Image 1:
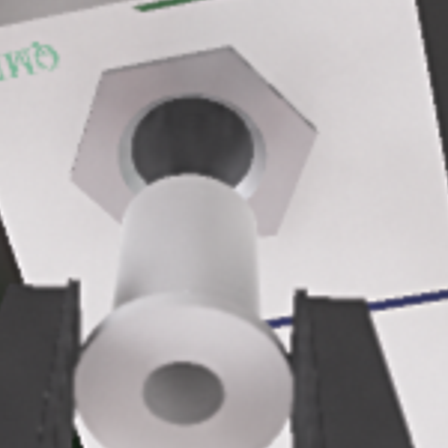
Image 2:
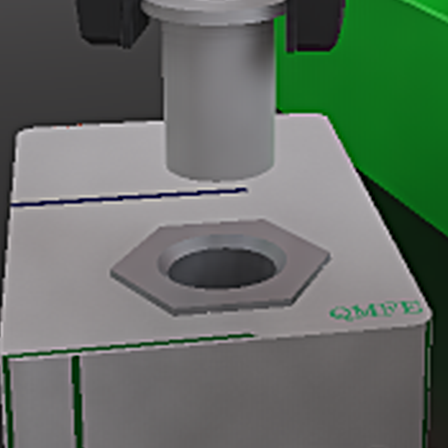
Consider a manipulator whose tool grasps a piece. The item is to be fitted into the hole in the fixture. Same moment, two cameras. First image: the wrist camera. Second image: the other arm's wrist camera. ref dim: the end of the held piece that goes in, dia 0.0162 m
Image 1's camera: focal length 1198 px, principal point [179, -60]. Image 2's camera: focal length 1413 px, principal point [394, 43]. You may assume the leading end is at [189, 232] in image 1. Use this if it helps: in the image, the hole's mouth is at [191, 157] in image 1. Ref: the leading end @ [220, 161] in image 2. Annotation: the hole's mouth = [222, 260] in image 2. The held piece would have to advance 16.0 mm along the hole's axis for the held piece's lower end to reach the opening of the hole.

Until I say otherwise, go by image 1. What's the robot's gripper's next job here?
It's lined up and straight, so push it straight in.
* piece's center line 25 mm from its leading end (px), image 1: [183, 386]
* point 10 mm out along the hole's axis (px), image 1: [190, 202]
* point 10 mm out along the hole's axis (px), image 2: [221, 198]
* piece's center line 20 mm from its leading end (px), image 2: [218, 31]
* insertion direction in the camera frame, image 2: [-0.02, 0.96, 0.28]
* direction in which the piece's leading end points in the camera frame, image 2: [-0.02, 0.96, 0.28]
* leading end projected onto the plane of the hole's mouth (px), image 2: [222, 260]
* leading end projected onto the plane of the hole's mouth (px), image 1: [192, 156]
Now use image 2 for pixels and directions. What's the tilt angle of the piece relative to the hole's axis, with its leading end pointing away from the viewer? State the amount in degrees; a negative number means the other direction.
0
